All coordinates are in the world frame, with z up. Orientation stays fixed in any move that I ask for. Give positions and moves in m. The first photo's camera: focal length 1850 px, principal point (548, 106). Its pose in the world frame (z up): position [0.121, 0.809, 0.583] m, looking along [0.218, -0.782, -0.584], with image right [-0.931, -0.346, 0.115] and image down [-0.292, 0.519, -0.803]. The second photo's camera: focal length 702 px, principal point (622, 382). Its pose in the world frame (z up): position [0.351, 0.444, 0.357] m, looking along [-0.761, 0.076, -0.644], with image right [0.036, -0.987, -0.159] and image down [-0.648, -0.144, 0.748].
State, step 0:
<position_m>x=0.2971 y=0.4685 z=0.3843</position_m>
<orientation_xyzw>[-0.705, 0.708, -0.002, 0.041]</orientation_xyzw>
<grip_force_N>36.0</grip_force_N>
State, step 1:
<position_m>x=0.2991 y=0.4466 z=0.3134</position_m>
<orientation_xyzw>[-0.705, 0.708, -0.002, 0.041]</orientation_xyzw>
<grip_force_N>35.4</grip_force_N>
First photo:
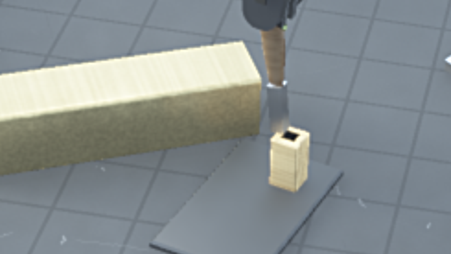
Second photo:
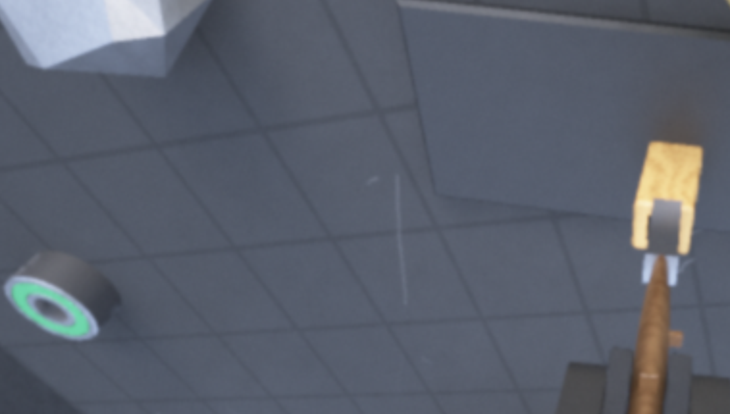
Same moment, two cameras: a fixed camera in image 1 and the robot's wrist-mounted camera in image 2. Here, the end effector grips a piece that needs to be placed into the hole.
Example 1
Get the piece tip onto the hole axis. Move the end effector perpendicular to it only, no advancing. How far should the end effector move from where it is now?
x=-0.0033 y=0.0004 z=0.0000
